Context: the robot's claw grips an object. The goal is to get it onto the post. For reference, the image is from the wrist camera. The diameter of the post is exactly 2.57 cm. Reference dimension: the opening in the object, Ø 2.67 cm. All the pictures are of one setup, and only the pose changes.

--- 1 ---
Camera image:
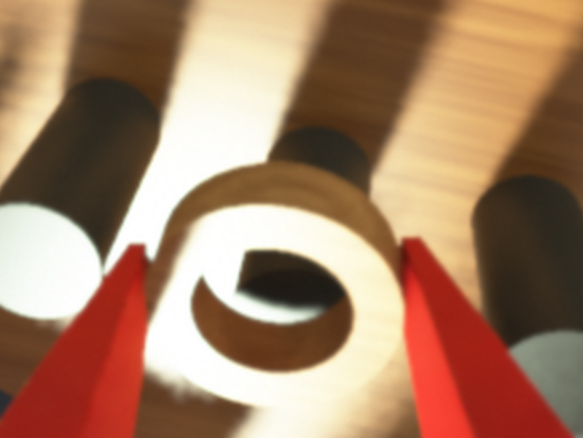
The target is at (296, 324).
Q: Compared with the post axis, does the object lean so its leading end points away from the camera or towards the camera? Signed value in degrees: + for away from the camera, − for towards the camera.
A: -1.6

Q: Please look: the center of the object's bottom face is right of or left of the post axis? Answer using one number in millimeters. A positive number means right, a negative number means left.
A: -4.8

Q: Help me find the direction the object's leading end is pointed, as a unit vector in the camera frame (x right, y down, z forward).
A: [0.09, -0.47, 0.88]

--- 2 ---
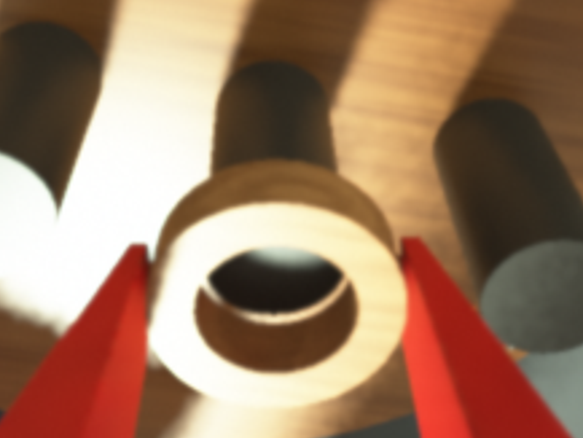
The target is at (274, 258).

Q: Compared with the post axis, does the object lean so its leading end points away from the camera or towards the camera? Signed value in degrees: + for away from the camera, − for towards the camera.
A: 0.0

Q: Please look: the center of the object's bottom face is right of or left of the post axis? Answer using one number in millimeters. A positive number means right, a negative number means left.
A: -0.1

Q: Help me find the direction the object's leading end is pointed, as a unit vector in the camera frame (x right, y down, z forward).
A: [-0.02, -0.45, 0.89]

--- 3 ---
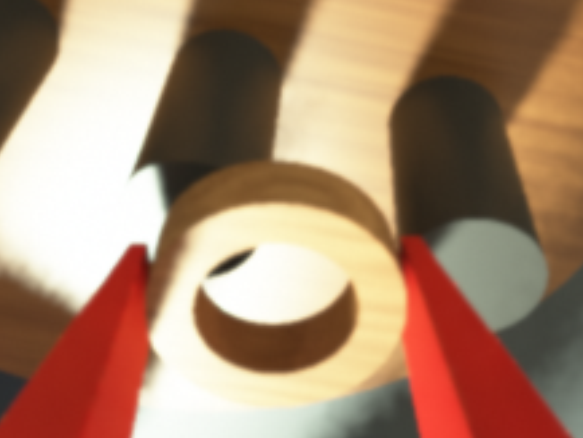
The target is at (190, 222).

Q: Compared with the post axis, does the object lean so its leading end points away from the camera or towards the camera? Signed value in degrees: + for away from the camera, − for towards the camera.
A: 2.2

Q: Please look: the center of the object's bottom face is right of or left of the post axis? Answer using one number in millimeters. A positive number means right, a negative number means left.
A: 15.5

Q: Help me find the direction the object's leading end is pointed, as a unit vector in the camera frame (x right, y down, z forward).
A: [-0.01, -0.45, 0.89]

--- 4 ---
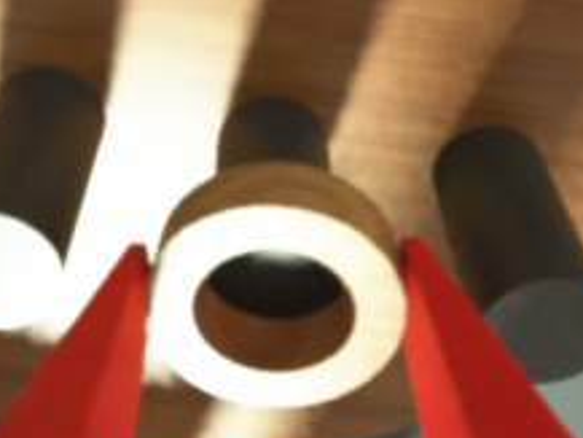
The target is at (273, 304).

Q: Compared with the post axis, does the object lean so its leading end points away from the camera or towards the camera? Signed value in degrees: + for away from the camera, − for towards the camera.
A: 0.3

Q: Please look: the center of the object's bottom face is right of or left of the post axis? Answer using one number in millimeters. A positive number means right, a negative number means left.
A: 0.6

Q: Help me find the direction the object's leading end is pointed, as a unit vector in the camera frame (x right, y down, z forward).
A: [0.05, -0.47, 0.88]

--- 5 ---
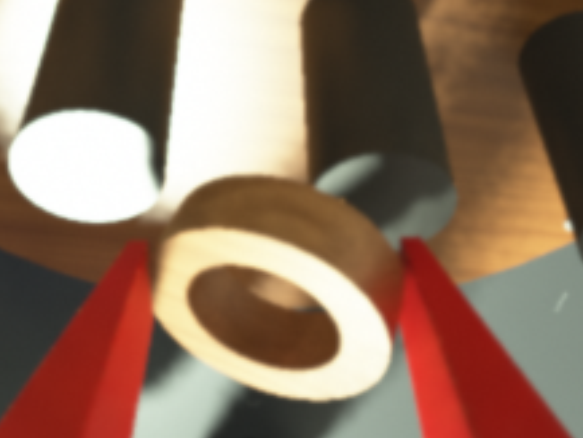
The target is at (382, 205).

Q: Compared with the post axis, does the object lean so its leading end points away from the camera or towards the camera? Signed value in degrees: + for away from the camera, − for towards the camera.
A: 2.6

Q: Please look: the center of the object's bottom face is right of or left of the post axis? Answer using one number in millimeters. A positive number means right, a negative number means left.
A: -17.1

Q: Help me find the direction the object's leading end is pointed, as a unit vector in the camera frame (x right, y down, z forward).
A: [0.32, -0.61, 0.72]

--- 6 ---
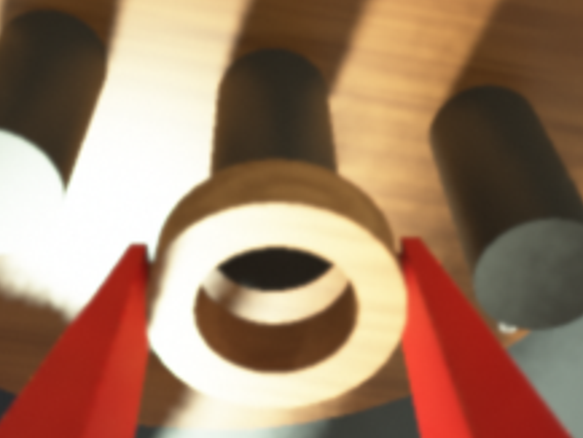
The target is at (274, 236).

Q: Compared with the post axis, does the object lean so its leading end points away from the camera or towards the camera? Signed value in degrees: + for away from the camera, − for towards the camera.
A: 0.0

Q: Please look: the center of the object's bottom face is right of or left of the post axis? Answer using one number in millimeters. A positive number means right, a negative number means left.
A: 0.0

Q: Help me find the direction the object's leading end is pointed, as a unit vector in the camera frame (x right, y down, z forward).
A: [-0.01, -0.45, 0.89]

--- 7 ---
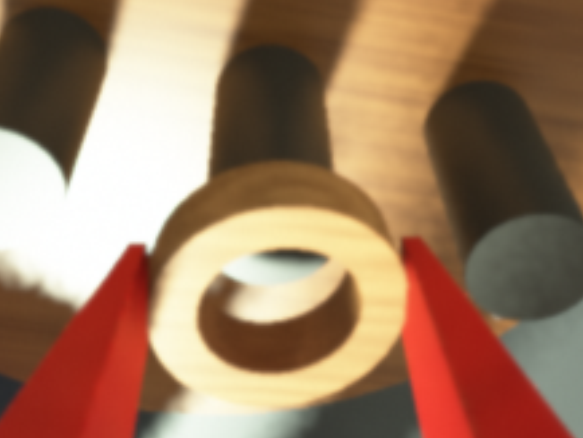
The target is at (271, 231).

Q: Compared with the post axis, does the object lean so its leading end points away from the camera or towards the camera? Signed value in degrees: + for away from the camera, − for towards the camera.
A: -0.4

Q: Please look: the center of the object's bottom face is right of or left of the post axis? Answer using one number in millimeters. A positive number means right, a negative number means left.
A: 0.0

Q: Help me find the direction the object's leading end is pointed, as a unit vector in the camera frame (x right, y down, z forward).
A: [-0.12, -0.47, 0.88]

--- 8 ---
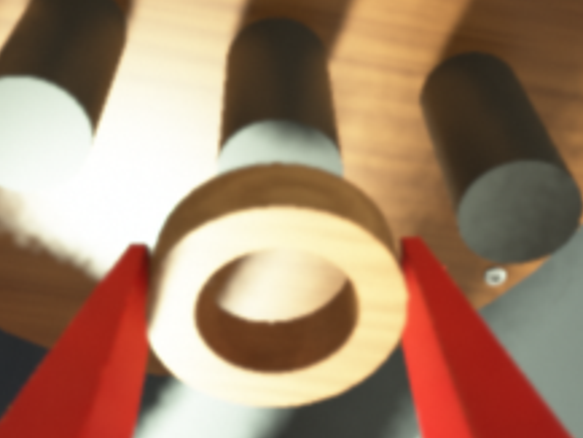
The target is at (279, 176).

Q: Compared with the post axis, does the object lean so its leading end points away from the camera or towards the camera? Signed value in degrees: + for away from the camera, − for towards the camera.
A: -2.0

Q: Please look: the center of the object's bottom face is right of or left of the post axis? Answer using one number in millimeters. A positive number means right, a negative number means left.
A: -1.5

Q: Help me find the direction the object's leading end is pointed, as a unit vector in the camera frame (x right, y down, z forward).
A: [-0.05, -0.47, 0.88]
